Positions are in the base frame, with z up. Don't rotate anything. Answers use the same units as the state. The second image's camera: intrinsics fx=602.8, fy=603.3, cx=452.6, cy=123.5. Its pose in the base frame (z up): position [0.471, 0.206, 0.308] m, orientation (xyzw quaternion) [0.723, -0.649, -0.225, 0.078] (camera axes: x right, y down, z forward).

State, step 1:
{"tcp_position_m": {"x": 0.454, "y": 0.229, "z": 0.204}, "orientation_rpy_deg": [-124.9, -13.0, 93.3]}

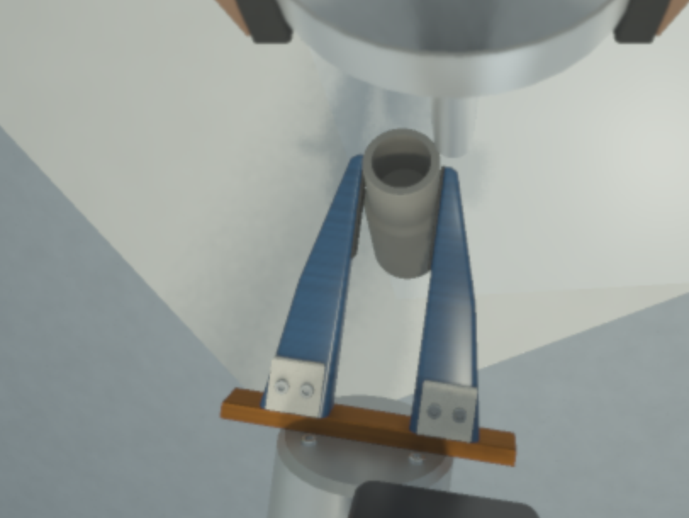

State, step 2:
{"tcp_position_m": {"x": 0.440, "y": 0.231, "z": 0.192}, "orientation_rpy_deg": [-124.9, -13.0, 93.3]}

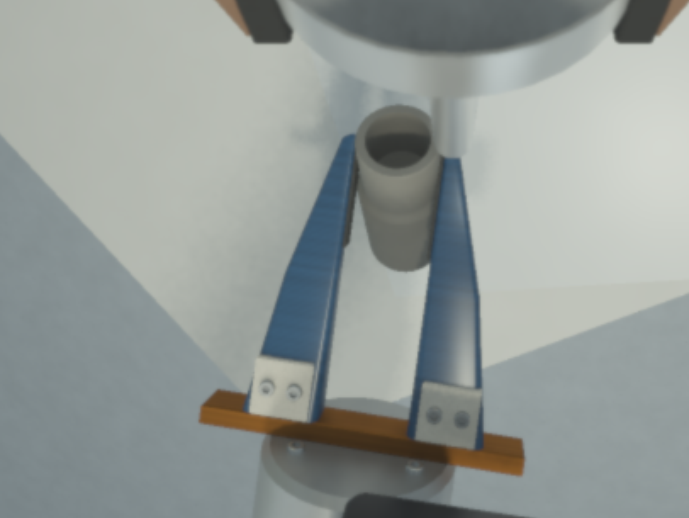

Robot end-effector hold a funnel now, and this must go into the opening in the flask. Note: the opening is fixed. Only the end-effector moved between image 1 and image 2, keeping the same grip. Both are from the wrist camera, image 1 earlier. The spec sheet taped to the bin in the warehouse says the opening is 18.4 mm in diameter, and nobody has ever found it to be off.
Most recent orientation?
[-124.9, -13.0, 93.3]
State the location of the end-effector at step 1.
{"x": 0.454, "y": 0.229, "z": 0.204}
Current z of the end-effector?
0.192
